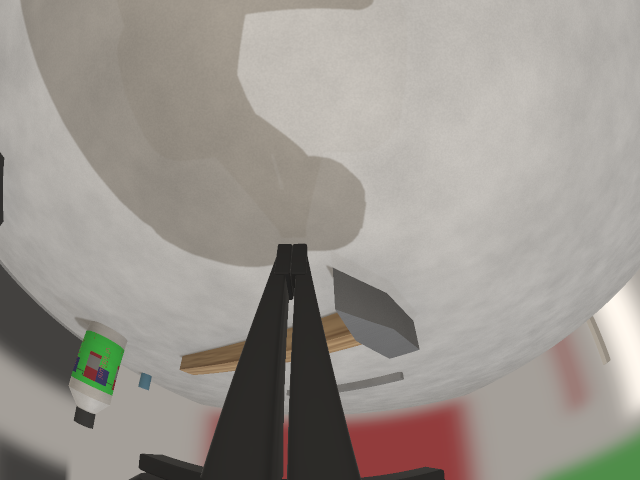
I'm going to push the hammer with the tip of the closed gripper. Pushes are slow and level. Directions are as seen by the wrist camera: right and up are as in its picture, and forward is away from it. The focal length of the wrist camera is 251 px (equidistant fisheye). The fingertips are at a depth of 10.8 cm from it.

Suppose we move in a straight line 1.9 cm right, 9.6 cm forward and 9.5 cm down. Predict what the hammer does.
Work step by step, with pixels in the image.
The push goes from (294, 258) to (329, 357).
In the image, it goes mostly down.
The center of mass is at (356, 332).
The push's line passes left of the center of mass.
Pushing down, left of the center of mass, turns it counterclockwise.
Answer: It slides, and turns counterclockwise by about 40° (seen from above).
